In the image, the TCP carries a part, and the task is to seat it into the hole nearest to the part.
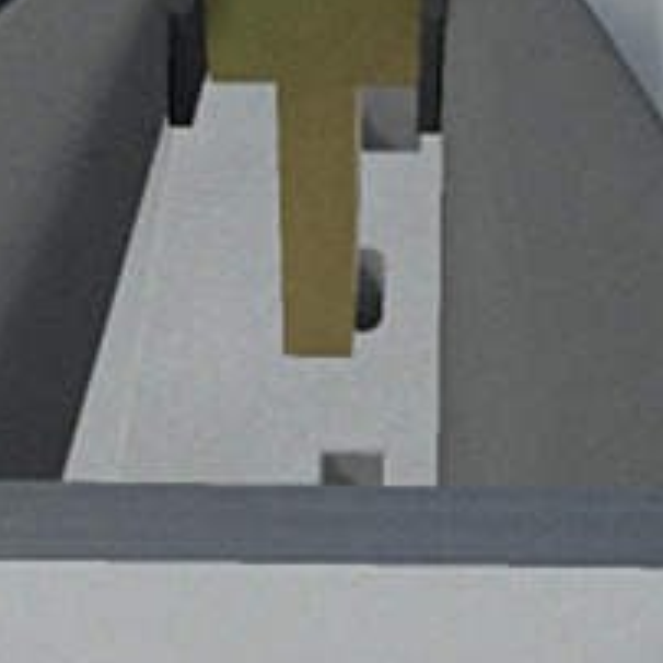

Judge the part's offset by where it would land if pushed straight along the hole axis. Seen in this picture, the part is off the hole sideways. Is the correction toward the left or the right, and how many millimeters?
Toward the right, 2.3 mm

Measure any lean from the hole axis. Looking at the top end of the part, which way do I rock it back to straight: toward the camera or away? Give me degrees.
Away from the camera, 2°

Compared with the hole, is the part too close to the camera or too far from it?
Too close

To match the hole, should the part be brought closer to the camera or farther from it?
Farther

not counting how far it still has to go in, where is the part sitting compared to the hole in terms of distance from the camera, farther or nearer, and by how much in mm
nearer, 2.1 mm
